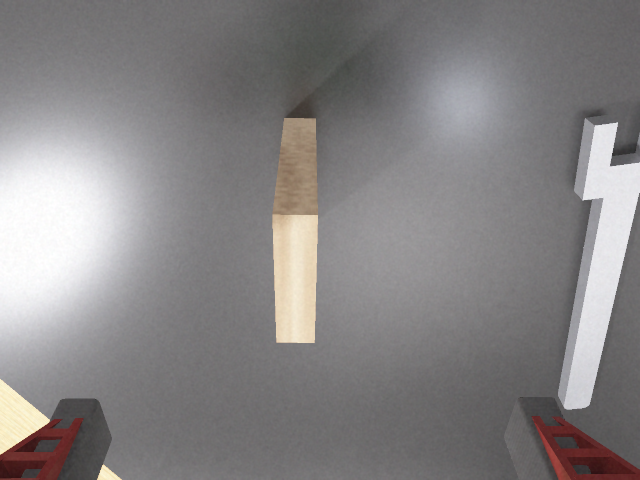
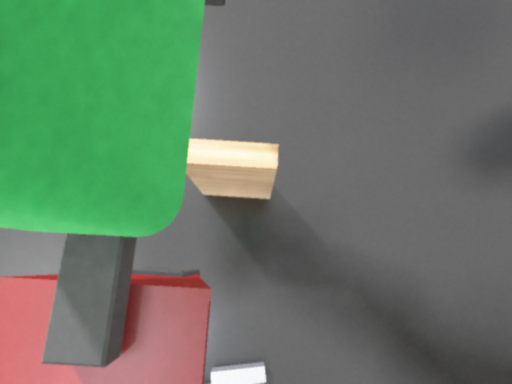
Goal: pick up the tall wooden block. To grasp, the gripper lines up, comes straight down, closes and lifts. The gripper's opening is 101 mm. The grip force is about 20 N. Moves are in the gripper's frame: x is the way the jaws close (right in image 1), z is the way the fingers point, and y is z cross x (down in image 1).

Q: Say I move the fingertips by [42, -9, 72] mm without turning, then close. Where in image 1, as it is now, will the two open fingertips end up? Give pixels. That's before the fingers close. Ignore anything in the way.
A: [286, 232] and [566, 233]

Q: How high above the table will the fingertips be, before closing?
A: 48 mm

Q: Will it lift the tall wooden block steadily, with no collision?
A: No.
